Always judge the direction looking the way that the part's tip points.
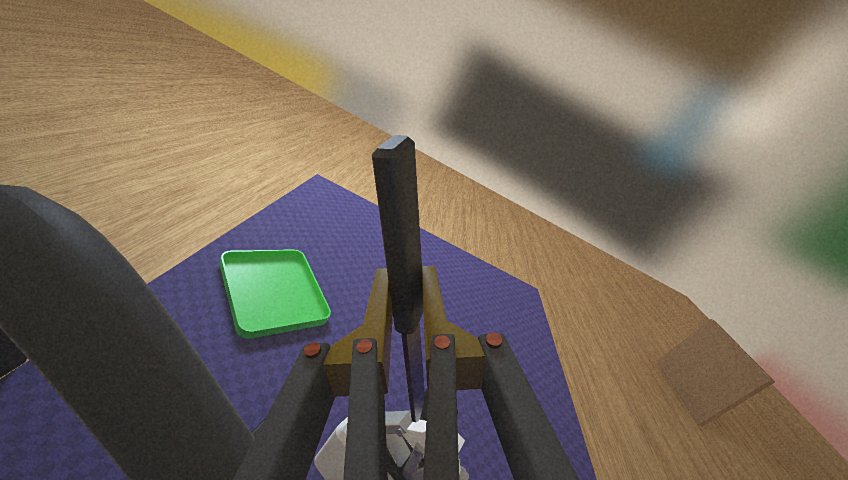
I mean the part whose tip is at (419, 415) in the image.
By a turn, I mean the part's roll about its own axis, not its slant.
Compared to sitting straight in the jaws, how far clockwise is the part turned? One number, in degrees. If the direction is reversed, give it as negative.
19
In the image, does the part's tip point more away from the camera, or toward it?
Away
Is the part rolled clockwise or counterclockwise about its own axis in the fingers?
Clockwise
